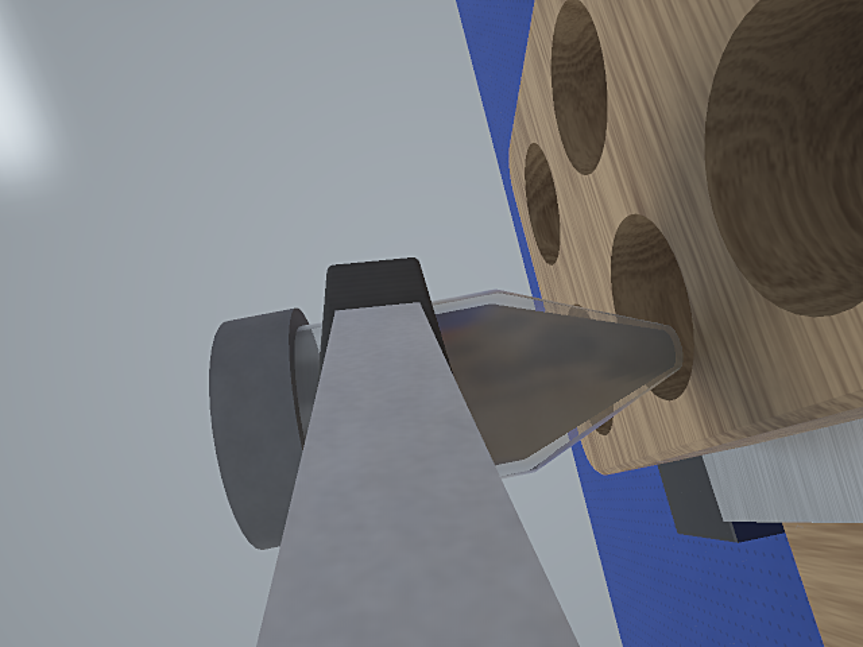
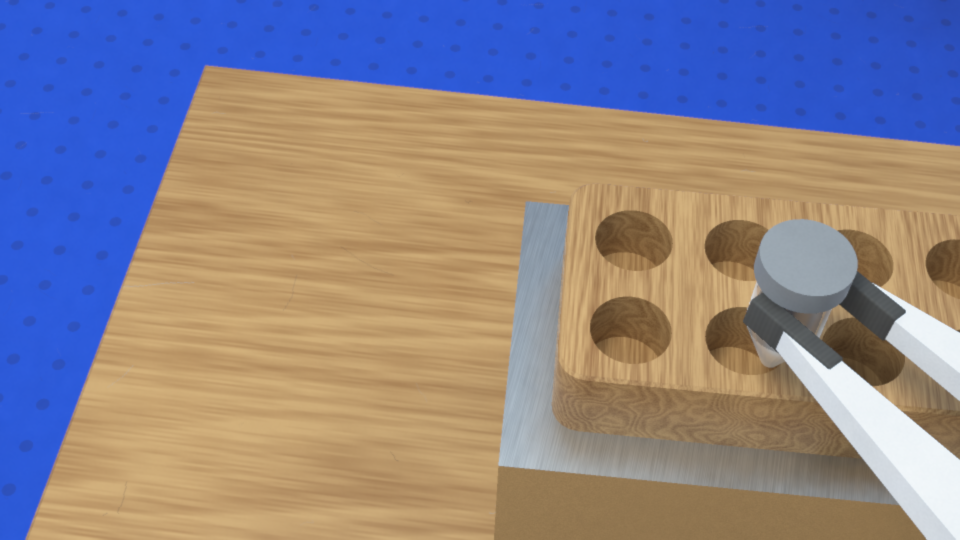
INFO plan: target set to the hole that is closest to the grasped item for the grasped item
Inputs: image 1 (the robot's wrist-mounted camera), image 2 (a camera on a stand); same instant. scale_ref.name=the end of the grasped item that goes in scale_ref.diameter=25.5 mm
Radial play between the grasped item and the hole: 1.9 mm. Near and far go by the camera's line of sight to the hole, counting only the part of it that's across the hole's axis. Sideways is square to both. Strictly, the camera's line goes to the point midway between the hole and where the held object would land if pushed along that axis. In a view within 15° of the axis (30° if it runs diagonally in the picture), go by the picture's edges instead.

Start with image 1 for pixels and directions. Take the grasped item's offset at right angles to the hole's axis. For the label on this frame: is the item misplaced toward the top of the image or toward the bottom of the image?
Bottom

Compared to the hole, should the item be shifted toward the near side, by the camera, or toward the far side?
Toward the far side, 9 mm.
